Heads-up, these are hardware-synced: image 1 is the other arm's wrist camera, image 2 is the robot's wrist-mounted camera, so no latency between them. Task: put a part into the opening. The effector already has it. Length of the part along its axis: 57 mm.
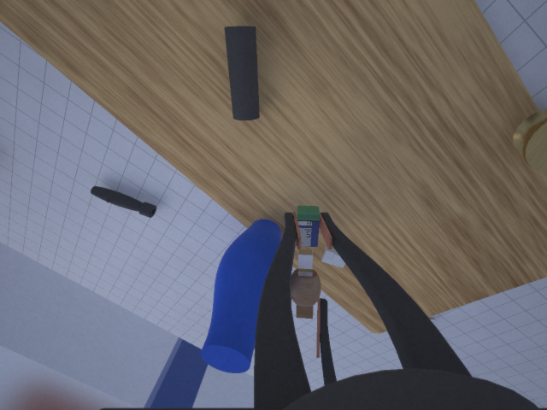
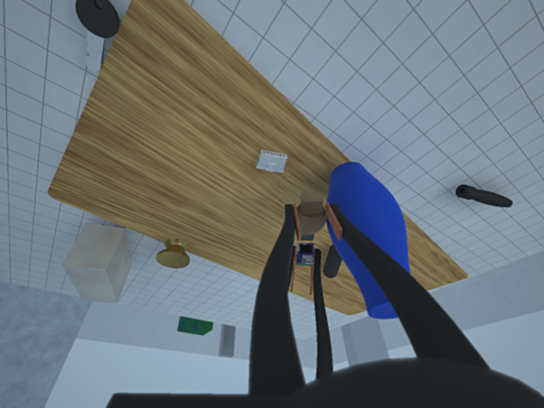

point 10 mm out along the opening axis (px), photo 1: (305, 254)
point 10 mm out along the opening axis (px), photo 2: (306, 243)
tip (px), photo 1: (305, 252)
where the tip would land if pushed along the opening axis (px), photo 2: (305, 243)
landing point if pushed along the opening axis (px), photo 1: (306, 238)
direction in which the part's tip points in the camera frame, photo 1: [-0.03, -0.93, -0.37]

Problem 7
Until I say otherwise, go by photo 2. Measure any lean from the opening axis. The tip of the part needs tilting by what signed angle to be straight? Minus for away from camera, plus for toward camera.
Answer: +2.9°
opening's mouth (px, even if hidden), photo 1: (306, 242)
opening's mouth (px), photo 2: (305, 248)
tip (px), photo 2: (306, 236)
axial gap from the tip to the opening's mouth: 11.4 mm
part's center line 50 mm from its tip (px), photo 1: (304, 308)
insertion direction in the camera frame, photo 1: [-0.01, -0.91, -0.42]

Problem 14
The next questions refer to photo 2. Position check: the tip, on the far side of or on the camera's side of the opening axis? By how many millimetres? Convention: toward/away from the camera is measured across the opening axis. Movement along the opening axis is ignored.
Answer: far side, 5.0 mm

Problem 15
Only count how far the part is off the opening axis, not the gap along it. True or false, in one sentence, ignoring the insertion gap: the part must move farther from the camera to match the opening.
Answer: False, it must not move farther from the camera.
